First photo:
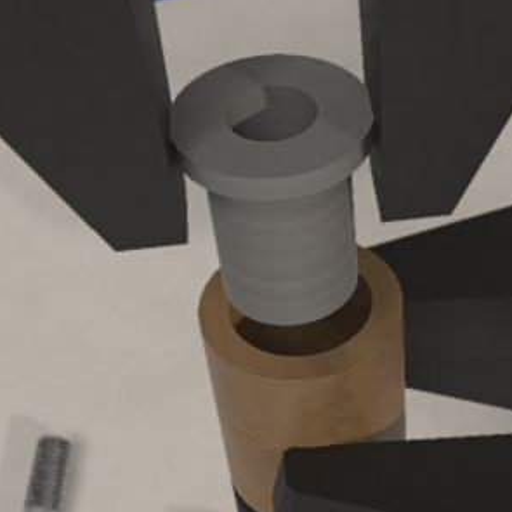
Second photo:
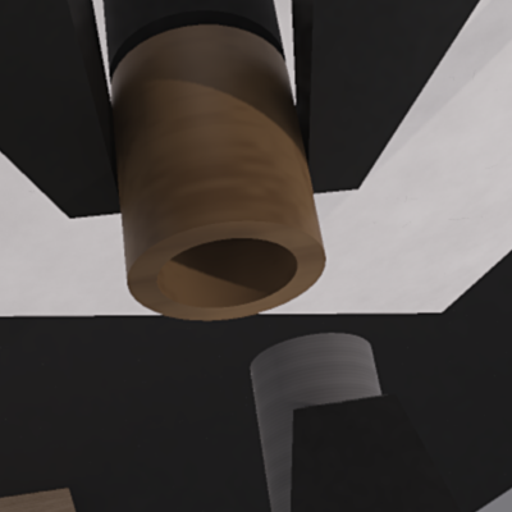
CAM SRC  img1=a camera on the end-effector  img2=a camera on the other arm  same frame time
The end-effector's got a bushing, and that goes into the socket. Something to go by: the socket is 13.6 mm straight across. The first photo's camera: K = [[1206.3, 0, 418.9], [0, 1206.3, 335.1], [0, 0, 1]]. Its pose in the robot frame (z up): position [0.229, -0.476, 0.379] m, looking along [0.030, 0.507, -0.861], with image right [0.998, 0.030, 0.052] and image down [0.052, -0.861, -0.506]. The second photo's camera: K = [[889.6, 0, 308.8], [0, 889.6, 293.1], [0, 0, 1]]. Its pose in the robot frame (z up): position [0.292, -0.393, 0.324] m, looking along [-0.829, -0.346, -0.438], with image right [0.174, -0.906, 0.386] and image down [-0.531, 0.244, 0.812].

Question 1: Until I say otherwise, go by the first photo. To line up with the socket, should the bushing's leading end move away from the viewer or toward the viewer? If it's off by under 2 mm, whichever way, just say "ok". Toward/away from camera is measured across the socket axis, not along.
away
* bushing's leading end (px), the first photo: [290, 276]
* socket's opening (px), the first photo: [300, 303]
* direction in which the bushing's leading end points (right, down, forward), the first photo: [0.01, 0.68, 0.73]
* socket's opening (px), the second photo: [228, 275]
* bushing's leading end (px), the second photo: [311, 360]
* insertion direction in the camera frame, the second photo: [-0.17, -0.88, 0.45]
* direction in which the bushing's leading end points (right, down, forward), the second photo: [-0.17, -0.88, 0.45]
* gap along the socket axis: 9.7 mm
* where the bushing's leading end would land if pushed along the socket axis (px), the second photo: [294, 269]
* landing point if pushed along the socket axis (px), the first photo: [300, 354]
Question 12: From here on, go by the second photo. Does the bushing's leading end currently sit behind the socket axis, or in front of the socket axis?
behind
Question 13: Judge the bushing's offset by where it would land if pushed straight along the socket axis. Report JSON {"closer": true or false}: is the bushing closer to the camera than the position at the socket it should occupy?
{"closer": false}
